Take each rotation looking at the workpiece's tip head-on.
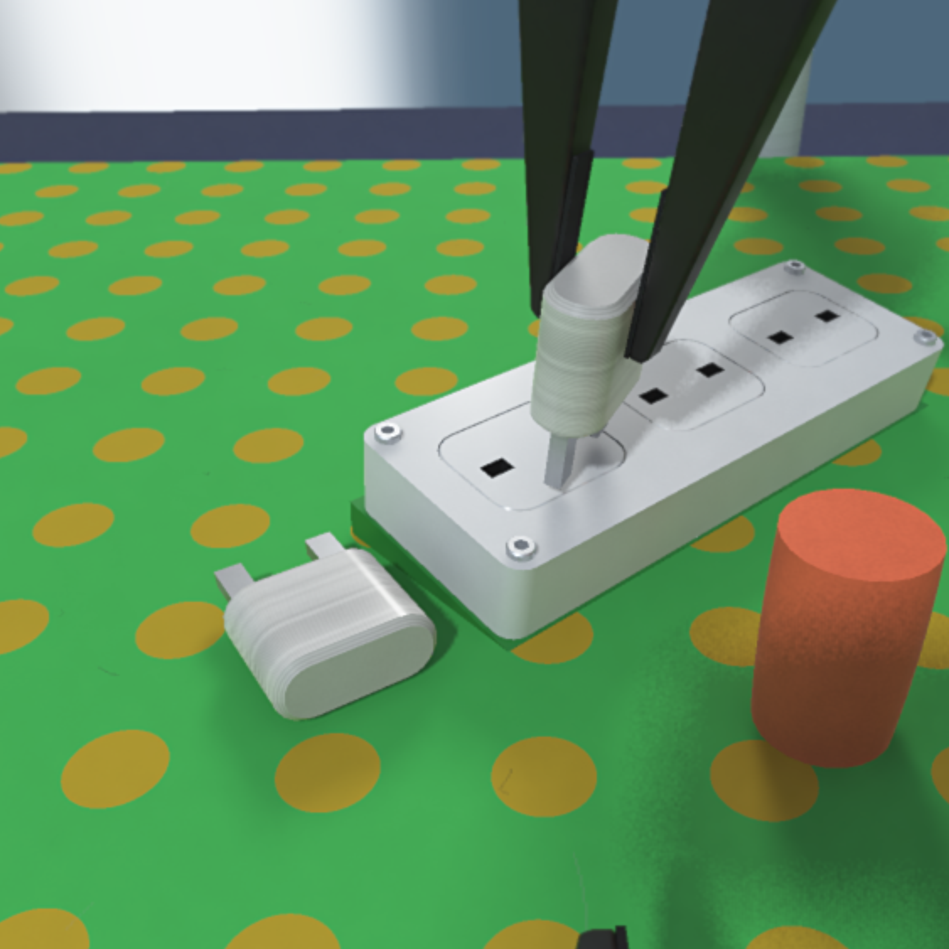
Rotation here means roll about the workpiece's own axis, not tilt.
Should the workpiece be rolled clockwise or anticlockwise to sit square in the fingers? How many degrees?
anticlockwise, 8 degrees
